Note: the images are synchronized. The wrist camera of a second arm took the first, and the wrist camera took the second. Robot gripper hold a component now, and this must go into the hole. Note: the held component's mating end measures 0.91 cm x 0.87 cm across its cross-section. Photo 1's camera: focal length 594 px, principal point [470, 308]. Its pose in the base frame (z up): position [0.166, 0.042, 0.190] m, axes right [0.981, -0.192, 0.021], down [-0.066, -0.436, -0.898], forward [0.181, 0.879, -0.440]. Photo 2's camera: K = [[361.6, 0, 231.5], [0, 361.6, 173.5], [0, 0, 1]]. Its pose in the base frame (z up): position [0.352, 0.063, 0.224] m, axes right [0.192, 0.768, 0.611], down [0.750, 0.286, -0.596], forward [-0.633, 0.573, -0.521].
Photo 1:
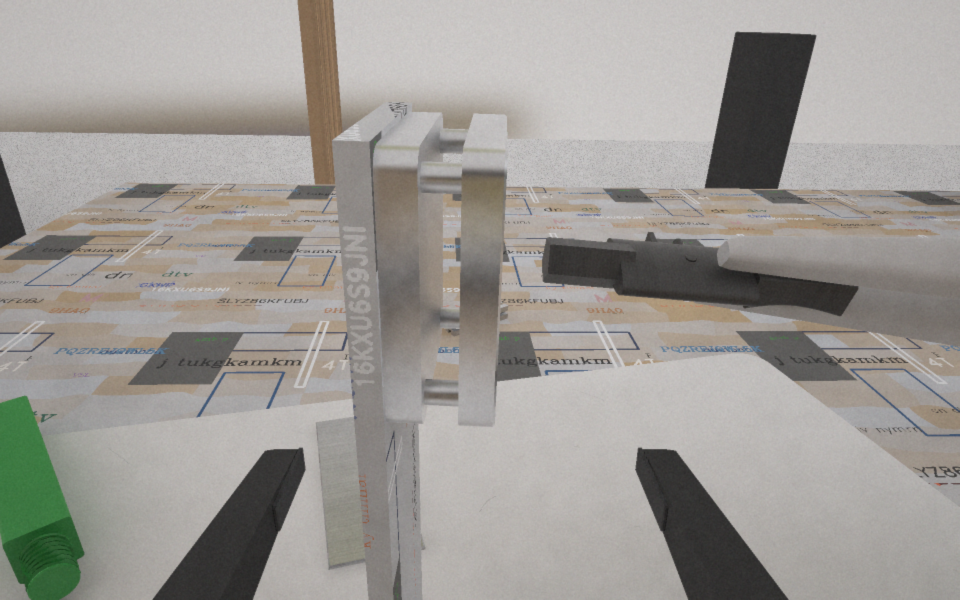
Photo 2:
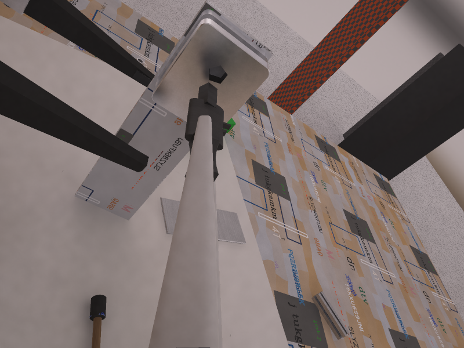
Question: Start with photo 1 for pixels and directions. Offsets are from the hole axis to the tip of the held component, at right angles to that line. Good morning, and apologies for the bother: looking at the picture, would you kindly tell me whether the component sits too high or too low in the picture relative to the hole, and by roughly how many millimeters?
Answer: Too low, by 6.0 mm
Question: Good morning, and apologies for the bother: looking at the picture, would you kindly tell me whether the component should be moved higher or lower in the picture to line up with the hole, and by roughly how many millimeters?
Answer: Higher, by 6.0 mm
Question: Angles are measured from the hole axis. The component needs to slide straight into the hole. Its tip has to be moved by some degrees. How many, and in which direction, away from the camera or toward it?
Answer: 5 degrees, away from the camera.
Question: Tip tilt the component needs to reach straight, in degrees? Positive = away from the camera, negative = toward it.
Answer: +5°
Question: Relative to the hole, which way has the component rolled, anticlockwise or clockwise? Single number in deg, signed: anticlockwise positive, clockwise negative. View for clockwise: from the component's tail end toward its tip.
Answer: 13
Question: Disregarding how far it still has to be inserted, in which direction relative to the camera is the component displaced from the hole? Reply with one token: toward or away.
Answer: away
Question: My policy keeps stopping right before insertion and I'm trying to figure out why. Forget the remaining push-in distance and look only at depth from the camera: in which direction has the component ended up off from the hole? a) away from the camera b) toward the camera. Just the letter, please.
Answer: a
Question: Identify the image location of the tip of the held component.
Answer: [545, 259]
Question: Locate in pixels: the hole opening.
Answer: [502, 227]
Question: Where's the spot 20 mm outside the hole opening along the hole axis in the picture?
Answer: [606, 230]
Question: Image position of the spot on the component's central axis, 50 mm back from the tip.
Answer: [792, 280]
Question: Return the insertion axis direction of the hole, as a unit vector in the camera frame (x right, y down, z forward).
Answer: [-1.00, -0.04, 0.04]
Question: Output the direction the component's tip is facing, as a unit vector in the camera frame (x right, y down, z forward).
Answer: [-1.00, -0.08, -0.05]
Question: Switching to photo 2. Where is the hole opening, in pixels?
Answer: [217, 74]
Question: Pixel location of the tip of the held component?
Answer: [208, 89]
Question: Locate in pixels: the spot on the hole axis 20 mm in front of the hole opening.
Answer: [216, 93]
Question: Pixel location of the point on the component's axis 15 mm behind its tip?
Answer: [206, 107]
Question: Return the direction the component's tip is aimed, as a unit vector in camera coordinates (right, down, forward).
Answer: [0.00, -0.73, 0.69]
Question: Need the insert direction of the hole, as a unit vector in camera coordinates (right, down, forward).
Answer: [0.00, -0.66, 0.75]
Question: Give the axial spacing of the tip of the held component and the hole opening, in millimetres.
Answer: 8.7 mm
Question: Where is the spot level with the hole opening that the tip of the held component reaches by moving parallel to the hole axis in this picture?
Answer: [208, 81]
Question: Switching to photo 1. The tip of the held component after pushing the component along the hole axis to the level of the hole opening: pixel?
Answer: [501, 257]
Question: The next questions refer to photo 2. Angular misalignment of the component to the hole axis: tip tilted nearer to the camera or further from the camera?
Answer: Nearer
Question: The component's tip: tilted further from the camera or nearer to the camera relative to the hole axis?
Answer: Nearer
